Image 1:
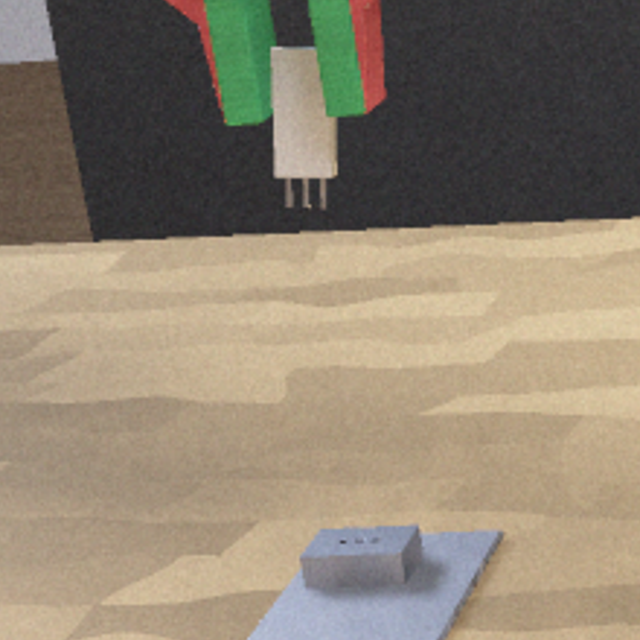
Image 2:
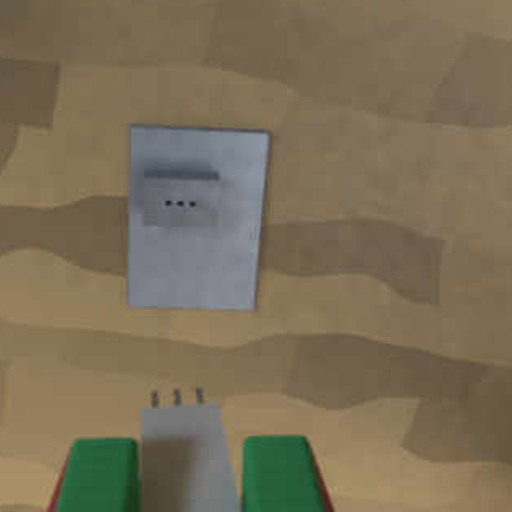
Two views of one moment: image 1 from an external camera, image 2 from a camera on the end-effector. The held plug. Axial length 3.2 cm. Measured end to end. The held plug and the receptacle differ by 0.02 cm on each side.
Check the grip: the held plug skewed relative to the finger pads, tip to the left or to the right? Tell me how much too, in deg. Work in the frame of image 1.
5° left

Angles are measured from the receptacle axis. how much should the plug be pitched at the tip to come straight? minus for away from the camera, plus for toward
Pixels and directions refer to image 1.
-6°

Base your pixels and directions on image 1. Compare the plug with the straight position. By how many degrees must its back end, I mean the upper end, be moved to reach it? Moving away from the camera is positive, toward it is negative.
-6°

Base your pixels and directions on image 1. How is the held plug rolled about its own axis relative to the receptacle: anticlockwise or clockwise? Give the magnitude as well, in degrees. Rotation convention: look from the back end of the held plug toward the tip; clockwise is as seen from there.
3° anticlockwise

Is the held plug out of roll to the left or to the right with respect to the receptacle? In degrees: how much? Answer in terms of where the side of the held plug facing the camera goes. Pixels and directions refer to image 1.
3° right

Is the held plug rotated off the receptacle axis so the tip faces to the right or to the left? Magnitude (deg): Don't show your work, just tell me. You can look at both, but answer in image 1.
7° left

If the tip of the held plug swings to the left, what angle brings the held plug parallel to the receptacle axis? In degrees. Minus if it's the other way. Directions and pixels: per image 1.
-7

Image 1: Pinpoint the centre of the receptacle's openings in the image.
(359, 540)

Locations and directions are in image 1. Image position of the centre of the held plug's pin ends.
(307, 207)

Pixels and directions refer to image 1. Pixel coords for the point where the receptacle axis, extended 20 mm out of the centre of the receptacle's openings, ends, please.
(345, 452)

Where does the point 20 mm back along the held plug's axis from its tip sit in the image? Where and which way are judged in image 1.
(303, 107)

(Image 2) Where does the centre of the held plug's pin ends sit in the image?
(176, 392)

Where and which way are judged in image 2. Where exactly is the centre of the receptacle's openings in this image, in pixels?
(180, 203)

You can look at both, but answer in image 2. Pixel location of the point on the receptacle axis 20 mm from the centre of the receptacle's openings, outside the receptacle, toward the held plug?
(179, 236)

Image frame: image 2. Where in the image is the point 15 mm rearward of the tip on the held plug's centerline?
(183, 462)

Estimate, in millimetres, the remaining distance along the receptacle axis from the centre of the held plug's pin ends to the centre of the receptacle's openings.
72.8 mm

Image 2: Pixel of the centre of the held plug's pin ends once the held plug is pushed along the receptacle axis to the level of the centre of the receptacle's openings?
(183, 204)

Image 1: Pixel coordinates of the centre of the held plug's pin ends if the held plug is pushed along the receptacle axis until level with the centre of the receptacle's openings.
(362, 541)
